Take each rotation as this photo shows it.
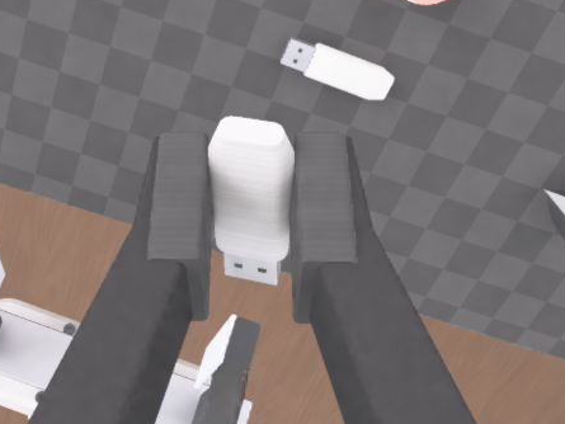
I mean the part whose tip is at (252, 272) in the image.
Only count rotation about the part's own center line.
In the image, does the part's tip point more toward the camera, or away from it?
Away
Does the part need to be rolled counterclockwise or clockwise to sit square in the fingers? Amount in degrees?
12° counterclockwise
